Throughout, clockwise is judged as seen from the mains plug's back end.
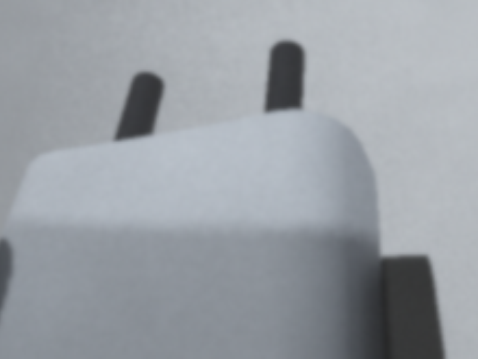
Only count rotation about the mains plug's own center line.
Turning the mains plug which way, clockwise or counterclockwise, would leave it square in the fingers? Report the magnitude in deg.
18° clockwise
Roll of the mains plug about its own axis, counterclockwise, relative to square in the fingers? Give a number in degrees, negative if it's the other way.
18
